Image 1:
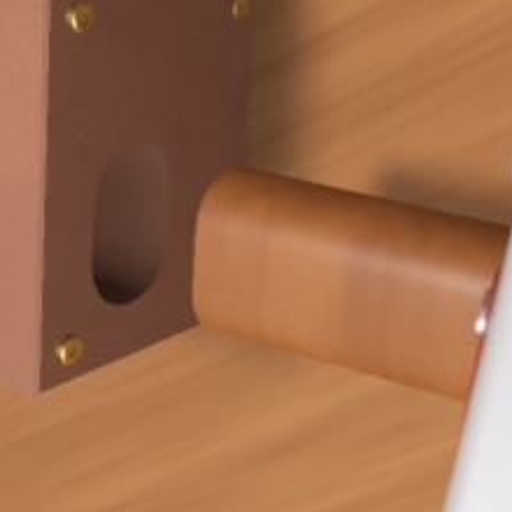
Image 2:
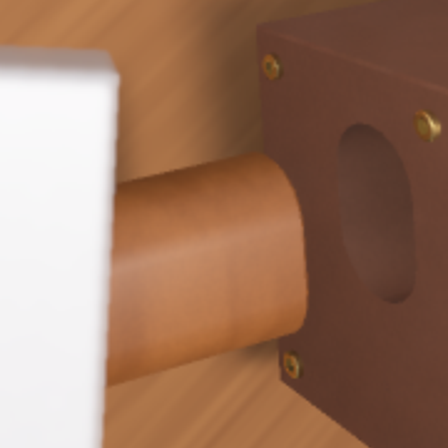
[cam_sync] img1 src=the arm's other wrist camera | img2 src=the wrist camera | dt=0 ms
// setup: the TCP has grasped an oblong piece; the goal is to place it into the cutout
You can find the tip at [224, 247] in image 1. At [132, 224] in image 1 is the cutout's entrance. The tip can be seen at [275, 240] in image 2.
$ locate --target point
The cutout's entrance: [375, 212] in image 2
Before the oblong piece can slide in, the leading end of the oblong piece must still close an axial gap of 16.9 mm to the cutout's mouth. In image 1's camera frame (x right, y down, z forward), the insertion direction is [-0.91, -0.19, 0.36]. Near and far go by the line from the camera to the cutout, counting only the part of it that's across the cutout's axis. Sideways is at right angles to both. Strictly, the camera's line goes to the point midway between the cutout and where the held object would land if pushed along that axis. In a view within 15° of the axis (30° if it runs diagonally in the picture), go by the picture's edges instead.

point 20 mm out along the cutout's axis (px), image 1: [243, 252]
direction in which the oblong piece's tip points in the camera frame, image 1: [-0.91, -0.18, 0.36]
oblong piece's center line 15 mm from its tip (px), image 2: [178, 265]
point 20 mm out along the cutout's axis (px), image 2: [254, 243]
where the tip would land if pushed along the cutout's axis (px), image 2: [376, 213]
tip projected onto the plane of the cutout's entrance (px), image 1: [130, 223]
